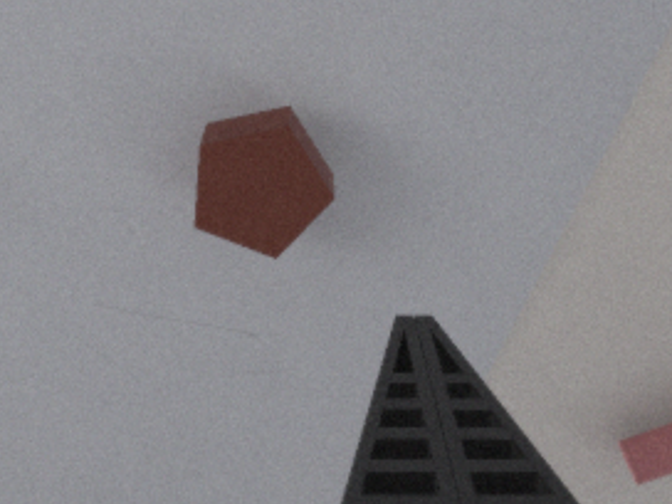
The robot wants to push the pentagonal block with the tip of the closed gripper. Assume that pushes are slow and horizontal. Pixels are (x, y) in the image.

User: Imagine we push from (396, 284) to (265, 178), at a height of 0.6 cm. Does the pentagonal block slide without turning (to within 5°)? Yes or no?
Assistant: Yes
